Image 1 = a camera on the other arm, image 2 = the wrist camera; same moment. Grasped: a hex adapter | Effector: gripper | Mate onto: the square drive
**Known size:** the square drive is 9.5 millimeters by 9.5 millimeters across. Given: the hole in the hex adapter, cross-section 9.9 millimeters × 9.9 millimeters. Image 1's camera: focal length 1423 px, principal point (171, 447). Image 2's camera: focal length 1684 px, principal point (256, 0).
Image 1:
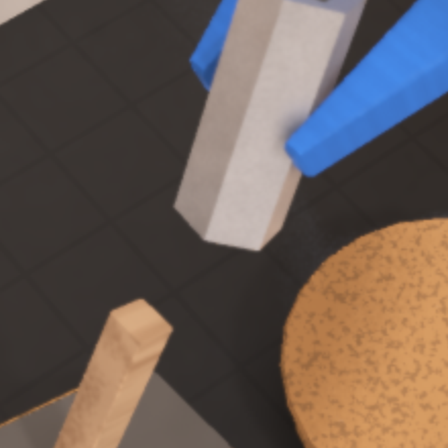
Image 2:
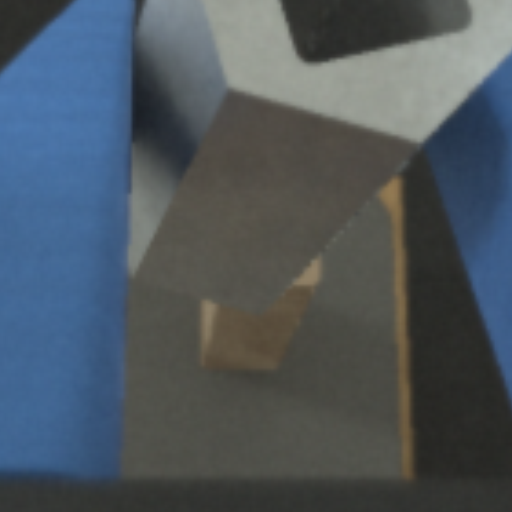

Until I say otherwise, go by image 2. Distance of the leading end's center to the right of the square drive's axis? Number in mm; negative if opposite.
-5.7
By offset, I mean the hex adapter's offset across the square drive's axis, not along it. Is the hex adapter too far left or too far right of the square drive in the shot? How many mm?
Left, 5.7 mm
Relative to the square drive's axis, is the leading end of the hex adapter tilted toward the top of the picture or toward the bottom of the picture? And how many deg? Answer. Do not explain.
0°
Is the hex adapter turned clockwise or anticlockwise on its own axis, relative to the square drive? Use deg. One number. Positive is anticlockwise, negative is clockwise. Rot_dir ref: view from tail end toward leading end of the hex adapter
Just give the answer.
+16
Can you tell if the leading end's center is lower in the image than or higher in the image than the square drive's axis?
lower
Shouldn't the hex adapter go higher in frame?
Yes
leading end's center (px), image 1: (227, 218)
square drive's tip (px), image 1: (141, 320)
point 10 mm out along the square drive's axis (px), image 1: (157, 283)
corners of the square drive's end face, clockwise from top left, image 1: (109, 312), (142, 298), (173, 328), (141, 343)
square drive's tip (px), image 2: (269, 235)
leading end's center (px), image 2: (224, 190)
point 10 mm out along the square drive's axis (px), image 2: (277, 209)
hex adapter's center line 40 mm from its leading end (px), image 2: (333, 7)
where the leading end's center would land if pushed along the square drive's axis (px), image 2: (209, 273)
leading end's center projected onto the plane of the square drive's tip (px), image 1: (173, 333)
